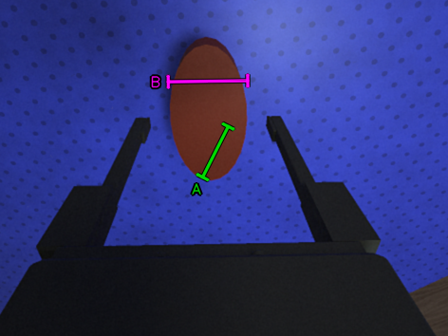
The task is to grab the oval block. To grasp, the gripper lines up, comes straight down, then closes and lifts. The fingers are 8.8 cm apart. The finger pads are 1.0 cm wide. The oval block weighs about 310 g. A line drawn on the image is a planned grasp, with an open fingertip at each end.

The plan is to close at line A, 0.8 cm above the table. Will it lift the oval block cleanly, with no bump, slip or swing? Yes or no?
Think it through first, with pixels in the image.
Open fingertips: (202, 177) and (228, 126)
Way in: a finger hits the oval block at (233, 138).
Answer: No
